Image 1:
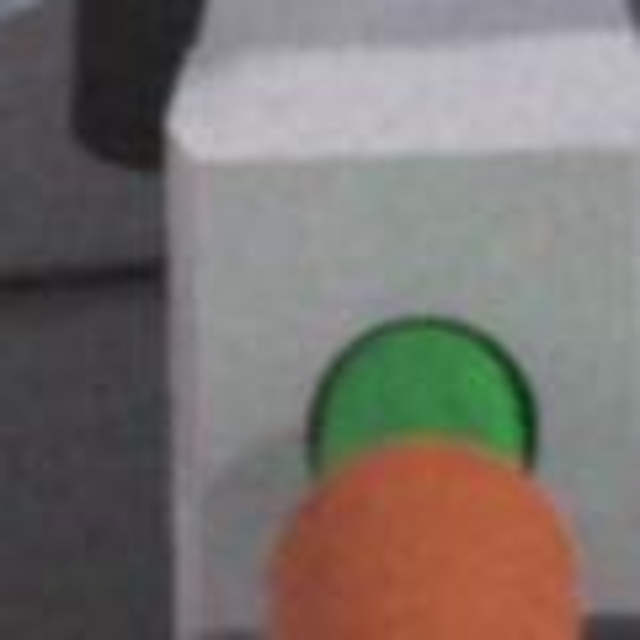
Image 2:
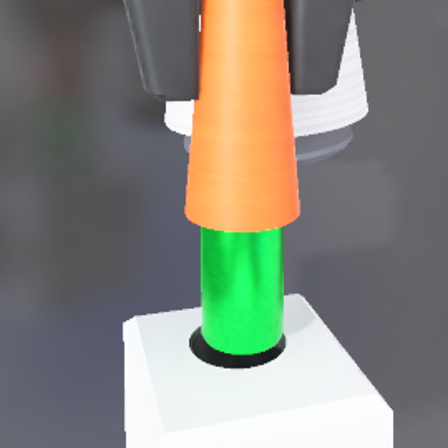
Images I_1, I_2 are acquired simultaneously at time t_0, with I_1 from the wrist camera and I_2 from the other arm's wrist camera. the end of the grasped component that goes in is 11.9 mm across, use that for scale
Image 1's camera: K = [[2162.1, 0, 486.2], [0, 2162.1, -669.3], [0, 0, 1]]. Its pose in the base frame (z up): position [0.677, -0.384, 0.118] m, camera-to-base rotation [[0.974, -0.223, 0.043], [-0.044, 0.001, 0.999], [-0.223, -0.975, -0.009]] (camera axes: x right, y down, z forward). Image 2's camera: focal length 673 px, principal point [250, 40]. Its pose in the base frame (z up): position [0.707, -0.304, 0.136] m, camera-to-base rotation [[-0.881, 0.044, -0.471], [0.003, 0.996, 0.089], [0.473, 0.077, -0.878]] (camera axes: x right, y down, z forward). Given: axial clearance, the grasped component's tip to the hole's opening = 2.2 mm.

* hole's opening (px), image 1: [422, 434]
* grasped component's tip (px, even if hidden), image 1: [419, 420]
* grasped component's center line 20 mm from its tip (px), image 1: [423, 614]
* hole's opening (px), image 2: [237, 340]
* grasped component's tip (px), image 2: [242, 333]
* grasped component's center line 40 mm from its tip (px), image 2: [242, 59]
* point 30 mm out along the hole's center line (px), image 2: [237, 141]
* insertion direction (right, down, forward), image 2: [0.00, 1.00, 0.09]
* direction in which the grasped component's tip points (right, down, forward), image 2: [0.00, 1.00, 0.09]
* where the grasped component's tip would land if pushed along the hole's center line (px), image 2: [242, 347]
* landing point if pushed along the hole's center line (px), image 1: [419, 402]
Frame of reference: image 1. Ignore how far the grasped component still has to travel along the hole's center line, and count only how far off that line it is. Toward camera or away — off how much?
2 mm toward the camera.
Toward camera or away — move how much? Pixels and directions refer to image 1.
2 mm away from the camera.
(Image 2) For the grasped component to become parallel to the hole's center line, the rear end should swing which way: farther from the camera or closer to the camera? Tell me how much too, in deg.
closer, 0.1°
